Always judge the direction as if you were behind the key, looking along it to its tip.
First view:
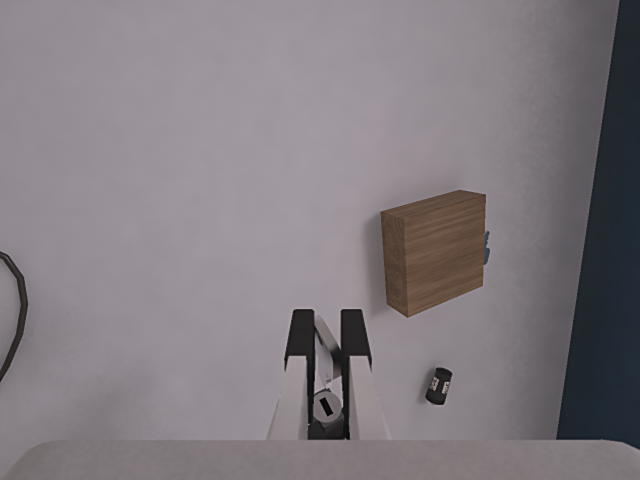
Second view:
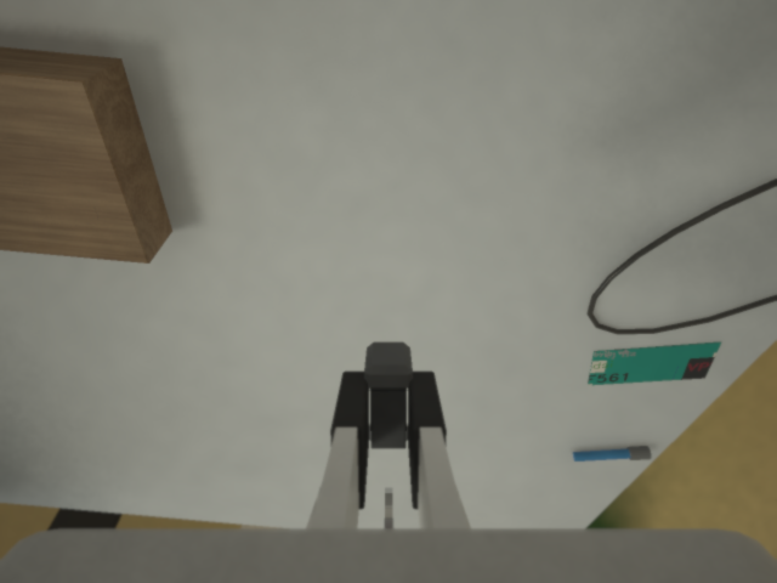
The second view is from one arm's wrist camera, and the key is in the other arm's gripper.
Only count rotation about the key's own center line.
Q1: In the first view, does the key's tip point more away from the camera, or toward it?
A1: away
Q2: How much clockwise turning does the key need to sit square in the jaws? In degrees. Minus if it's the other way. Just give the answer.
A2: +26.8
